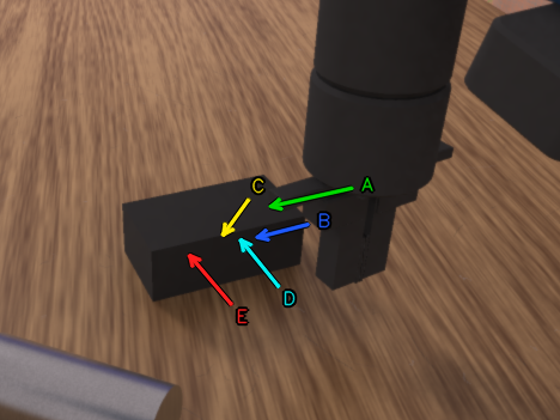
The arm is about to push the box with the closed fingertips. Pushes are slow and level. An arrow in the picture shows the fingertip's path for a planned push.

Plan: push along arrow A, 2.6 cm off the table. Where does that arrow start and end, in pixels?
From (351, 188) to (271, 206)

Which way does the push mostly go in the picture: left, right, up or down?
left

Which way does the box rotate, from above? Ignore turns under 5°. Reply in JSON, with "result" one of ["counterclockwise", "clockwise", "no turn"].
{"result": "no turn"}
